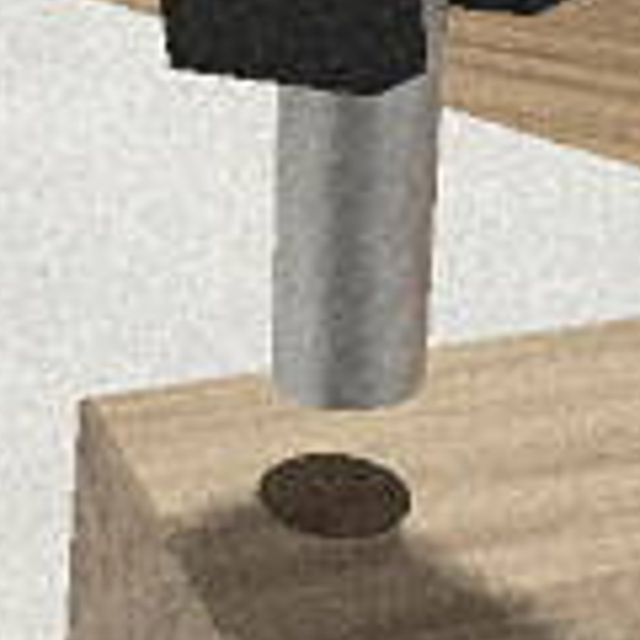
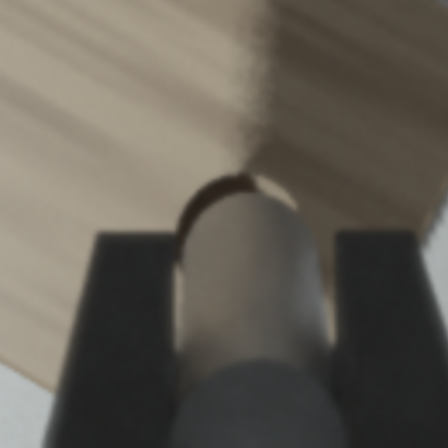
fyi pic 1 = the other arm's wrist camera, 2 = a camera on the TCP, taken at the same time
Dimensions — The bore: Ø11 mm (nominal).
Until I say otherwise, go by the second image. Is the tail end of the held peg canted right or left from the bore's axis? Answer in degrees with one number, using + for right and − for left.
-0.2
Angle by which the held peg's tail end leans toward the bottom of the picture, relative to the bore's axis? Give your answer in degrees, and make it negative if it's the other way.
5.5
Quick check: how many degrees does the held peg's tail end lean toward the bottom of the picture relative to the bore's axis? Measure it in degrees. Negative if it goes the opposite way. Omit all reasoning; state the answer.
5.5
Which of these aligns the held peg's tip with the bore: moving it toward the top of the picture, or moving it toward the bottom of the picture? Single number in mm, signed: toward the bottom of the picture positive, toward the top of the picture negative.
0.3
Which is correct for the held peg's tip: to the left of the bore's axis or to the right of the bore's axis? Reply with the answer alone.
Right
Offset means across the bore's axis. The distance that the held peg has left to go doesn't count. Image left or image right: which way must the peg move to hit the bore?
Image left
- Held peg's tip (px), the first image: (347,374)
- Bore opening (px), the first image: (334,495)
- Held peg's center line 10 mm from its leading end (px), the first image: (353,239)
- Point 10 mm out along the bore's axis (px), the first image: (349,373)
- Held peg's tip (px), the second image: (250,262)
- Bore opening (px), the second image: (239,242)
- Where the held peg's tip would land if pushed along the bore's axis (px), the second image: (248,238)
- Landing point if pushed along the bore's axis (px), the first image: (331,501)
